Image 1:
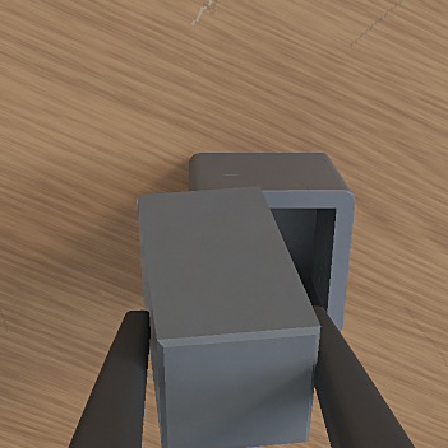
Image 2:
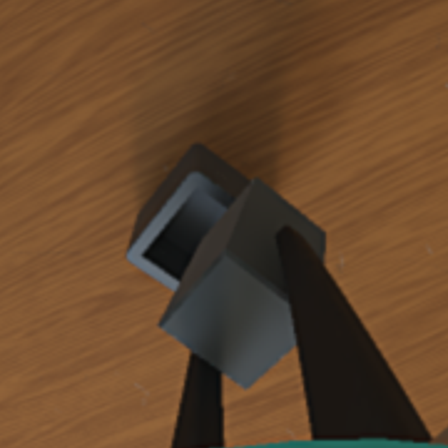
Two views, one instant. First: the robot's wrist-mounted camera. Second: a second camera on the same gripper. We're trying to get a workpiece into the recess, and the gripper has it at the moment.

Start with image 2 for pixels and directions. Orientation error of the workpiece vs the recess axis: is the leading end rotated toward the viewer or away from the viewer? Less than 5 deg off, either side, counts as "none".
none
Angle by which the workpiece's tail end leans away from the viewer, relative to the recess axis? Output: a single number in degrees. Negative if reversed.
-2
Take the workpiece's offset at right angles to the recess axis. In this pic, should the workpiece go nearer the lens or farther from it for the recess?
Farther
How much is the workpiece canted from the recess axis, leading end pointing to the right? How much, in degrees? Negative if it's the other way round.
12
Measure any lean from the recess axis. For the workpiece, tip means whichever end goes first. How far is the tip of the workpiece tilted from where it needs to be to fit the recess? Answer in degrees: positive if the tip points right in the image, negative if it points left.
+12°
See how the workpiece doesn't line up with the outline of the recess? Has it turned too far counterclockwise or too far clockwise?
counterclockwise
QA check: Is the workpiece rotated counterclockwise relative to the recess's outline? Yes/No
Yes
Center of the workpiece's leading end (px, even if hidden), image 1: (198, 241)
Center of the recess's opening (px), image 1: (269, 266)
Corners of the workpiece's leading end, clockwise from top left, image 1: (141, 196), (254, 188), (251, 281), (146, 290)
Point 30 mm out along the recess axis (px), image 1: (283, 325)
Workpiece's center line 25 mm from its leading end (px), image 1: (215, 305)
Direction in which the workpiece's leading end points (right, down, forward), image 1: [-0.09, -0.56, 0.83]
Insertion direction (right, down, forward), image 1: [0.03, -0.41, 0.91]
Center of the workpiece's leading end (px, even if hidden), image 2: (263, 234)
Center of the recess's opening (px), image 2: (205, 248)
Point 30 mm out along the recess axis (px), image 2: (204, 296)
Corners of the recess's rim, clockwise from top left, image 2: (196, 186), (271, 241), (213, 304), (140, 255)
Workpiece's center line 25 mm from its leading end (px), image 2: (252, 272)
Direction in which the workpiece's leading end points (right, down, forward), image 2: [0.22, -0.42, 0.88]
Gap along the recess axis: 6 mm
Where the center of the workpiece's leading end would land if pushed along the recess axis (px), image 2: (261, 226)
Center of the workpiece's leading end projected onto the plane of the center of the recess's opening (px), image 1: (198, 231)
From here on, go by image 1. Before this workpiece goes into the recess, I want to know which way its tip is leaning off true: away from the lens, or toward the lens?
Toward the lens
